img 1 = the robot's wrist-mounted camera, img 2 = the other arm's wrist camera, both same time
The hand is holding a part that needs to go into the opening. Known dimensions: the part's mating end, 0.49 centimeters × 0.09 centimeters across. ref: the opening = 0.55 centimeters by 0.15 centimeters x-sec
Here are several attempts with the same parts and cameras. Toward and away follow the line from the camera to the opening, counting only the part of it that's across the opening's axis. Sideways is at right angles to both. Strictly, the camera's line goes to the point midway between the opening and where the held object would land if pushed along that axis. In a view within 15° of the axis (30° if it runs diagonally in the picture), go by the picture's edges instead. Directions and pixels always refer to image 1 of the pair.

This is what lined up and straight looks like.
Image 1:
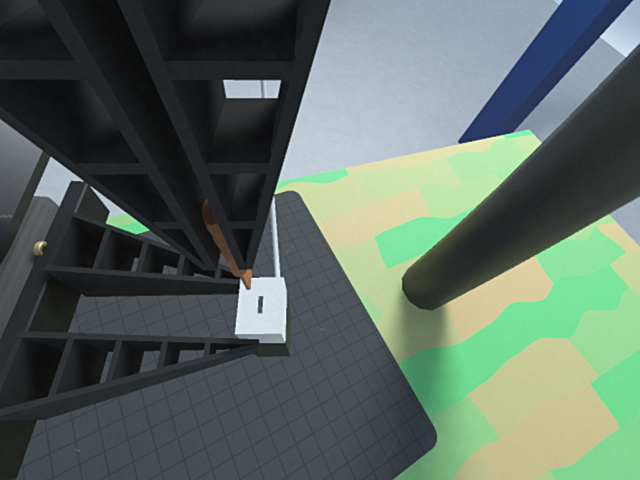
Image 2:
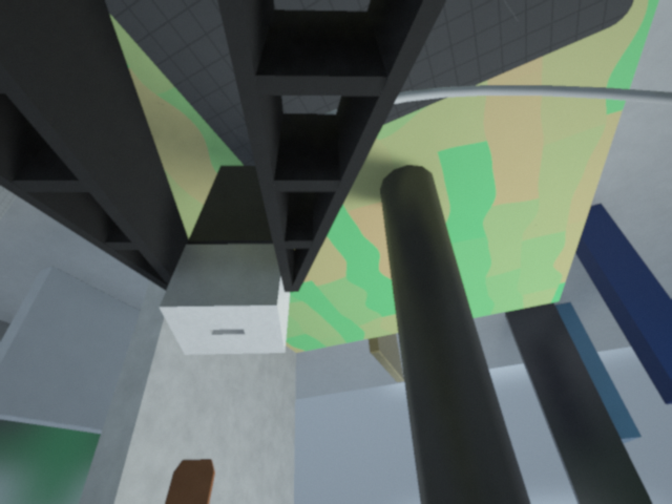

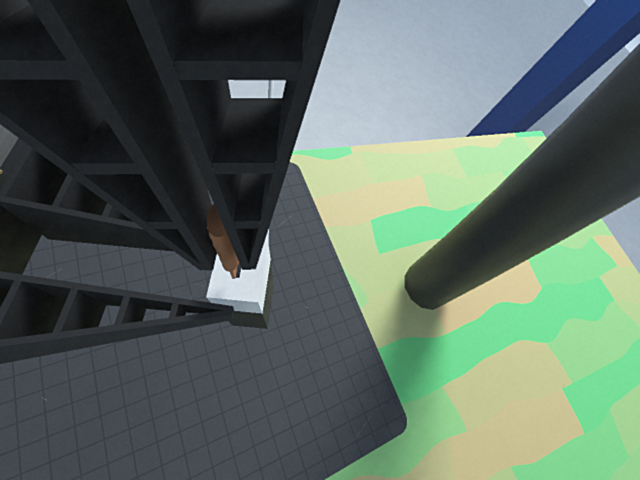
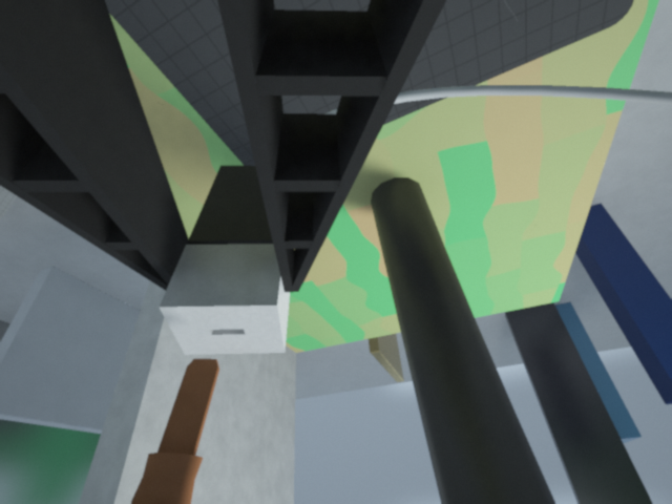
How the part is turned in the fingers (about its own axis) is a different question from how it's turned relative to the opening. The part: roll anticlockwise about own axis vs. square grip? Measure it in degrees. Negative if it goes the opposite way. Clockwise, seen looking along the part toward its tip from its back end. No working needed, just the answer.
-2
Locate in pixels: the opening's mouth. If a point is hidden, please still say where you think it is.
(238, 268)
